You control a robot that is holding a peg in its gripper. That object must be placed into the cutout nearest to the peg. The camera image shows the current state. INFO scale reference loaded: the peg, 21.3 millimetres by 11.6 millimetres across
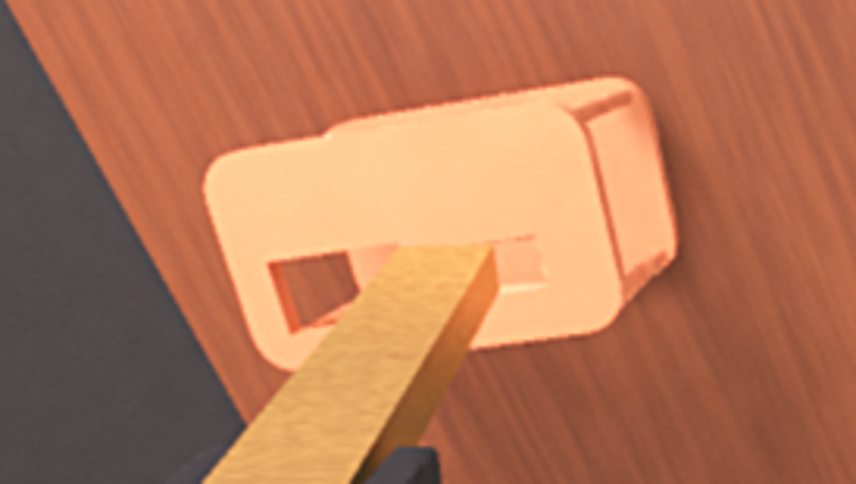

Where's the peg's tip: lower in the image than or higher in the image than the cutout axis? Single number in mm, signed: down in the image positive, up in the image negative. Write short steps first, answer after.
Leading end at [450, 268], cutout at [499, 267]
Gap along the axis ≈ 23.5 mm
Pushed straight in, it lands at [489, 244]
Its miss has a component of 22.2 px up in the image
Scale that way ≈ 3.87 px/mm
Offset = 22.2 / 3.87 = 5.7 mm
So: -5.7

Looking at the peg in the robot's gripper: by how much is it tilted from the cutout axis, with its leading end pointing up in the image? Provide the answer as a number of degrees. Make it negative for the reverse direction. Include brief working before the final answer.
Leading end at [450, 268]
50 mm back along its center line: [391, 356]
If it were straight, that would be at [339, 334]
The difference has a component of 22.6 px down in the image
At about 4.95 px/mm, that's 22.6 / 4.95 = 4.6 mm
Its tail end leans asin(4.6 / 50) = 5° that way, so its leading end points up in the image
So: +5

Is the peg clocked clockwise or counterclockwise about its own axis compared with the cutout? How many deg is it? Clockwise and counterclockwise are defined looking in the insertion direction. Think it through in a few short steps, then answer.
Across its leading end, its midline runs from [403, 270] to [496, 267]
Matched to the cutout, that would run from [405, 277] to [495, 260]
So it's rolled about 10° clockwise
So: 10 deg clockwise

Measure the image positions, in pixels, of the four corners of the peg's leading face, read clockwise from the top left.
[399, 246], [493, 243], [499, 290], [407, 293]

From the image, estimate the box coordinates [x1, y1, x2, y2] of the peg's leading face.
[399, 243, 499, 293]

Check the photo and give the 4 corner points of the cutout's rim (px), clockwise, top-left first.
[452, 250], [533, 238], [545, 283], [465, 295]

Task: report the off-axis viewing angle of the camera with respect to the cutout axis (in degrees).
27

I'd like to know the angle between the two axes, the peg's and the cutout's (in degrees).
12
